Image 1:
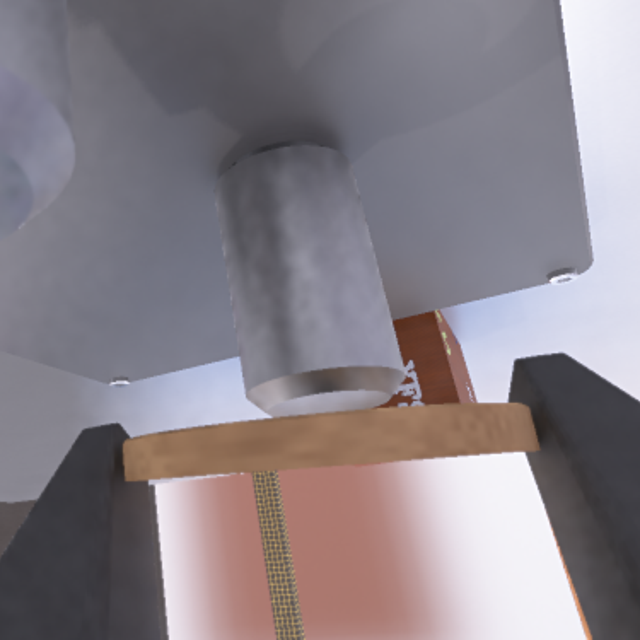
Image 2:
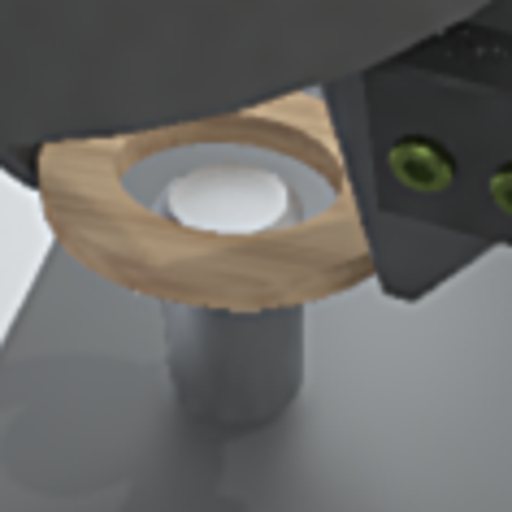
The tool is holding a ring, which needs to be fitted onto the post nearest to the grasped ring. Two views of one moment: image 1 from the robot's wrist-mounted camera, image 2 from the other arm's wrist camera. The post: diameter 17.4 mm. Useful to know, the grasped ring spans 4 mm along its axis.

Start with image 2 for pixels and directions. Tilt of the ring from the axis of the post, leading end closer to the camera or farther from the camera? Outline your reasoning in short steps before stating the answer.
Leading end at x=229, y=200
10 mm back along its center line: x=233, y=120
If it were straight, that would be at x=225, y=124
The difference has a component of 4.6 px farther from the camera
At about 5.41 px/mm, that's 4.6 / 5.41 = 0.9 mm
Its tail end leans asin(0.9 / 10) = 5° that way, so its leading end points closer to the camera
Final answer: closer
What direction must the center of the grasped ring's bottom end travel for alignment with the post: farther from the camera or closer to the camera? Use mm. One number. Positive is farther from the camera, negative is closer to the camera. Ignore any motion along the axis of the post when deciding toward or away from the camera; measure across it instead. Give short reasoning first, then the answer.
Image 2: leading end at x=229, y=200, post at x=228, y=198
Image 1: leading end at x=312, y=426, post at x=327, y=405
Let g be the gap along the axis, d the offset away from image 2's camera, and s the offset to the right in image 2
s ≈ 0.1 mm
In image 2 it looks -0.2 mm out along the axis: 0.79 g + 0.61 d = -0.2
In image 1 it looks 1.9 mm out along the axis: 0.98 g + 0.17 d + 0.1 s = 1.9
Solving: g = 2.6 mm, d = -3.6 mm
Final answer: 3.6
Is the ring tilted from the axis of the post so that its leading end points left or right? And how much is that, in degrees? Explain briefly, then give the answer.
Leading end at x=229, y=200
10 mm back along its center line: x=233, y=120
If it were straight, that would be at x=225, y=124
The difference has a component of 8.4 px right
At about 9.51 px/mm, that's 8.4 / 9.51 = 0.9 mm
Its tail end leans asin(0.9 / 10) = 5° that way, so its leading end points left
Final answer: left, 5 degrees
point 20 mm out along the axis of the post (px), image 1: x=368, y=608
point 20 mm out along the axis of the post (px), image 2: x=220, y=44
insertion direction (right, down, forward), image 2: [-0.05, 0.71, 0.70]
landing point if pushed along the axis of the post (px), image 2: x=230, y=218
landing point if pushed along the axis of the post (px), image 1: x=307, y=402
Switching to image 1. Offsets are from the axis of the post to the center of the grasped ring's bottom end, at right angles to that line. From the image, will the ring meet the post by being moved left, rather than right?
No
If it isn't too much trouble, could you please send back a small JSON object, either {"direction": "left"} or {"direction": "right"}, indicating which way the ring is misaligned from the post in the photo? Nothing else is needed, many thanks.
{"direction": "left"}
